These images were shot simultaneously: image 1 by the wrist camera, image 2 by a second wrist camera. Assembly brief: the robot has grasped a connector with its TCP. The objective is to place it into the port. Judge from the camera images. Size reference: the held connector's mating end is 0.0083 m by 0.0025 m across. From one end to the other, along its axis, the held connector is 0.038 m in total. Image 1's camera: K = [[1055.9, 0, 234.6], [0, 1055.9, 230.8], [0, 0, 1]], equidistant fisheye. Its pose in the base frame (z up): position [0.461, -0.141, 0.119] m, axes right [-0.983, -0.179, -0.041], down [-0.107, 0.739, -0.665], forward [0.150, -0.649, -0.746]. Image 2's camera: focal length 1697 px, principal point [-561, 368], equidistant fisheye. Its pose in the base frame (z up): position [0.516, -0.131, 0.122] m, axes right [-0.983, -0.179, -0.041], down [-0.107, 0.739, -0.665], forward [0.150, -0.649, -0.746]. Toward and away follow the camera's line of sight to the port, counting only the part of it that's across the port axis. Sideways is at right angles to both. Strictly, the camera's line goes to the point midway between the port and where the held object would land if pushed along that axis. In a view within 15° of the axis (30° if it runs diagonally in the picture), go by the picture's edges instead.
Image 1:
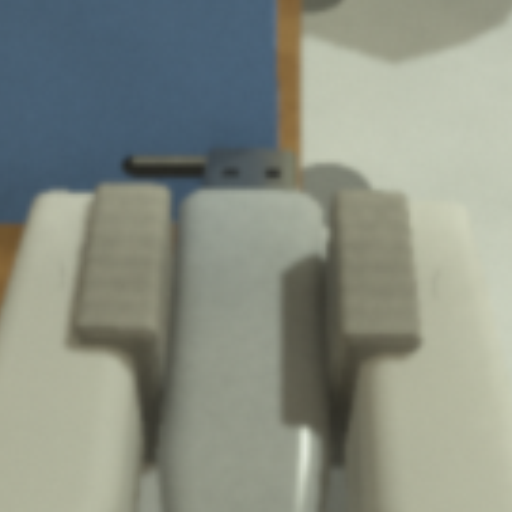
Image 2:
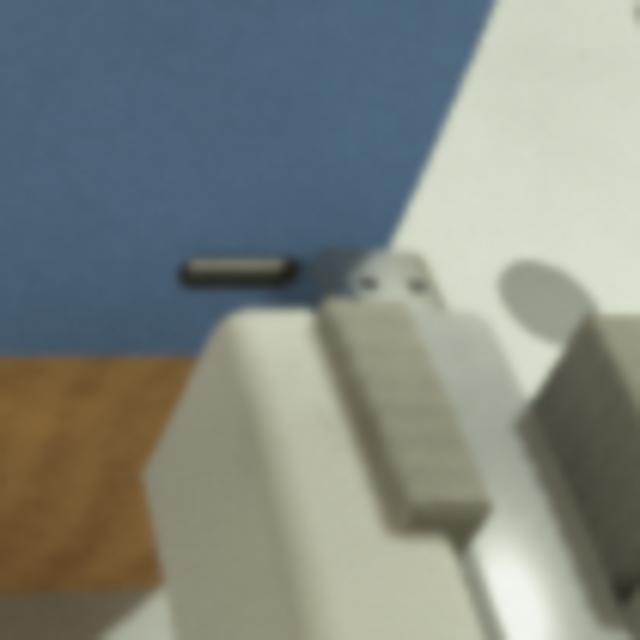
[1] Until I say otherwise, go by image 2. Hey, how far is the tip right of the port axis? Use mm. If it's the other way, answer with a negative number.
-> 8

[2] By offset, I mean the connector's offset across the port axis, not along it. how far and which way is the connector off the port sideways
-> 8 mm right

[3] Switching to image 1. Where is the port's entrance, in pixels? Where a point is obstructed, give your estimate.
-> [167, 166]

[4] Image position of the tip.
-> [251, 156]

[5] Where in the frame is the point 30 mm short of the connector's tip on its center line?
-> [244, 450]

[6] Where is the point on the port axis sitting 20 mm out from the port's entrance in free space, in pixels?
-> [150, 342]

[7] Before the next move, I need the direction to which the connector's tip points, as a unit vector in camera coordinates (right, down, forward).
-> [0.03, -0.75, 0.66]

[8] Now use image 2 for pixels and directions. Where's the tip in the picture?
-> [367, 261]

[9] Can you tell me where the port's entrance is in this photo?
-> [240, 272]

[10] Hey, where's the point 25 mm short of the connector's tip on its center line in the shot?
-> [505, 590]

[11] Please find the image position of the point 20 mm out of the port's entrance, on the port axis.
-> [335, 528]

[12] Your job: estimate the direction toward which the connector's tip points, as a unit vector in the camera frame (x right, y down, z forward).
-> [0.03, -0.75, 0.66]

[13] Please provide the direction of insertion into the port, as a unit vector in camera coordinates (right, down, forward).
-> [0.03, -0.75, 0.66]

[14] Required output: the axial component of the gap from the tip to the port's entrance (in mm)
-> 1 mm

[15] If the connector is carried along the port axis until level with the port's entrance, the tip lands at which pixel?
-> [360, 246]

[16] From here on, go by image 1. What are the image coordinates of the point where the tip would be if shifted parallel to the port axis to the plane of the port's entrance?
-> [252, 146]
